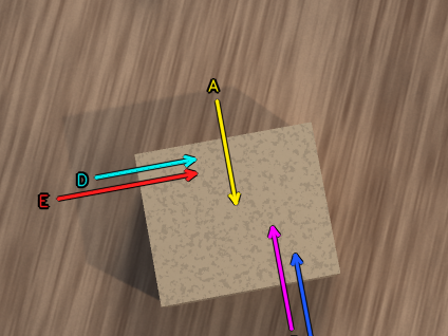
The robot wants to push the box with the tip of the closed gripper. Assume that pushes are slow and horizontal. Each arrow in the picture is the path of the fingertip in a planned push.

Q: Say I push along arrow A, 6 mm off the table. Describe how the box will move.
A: It slides along with almost no turn.
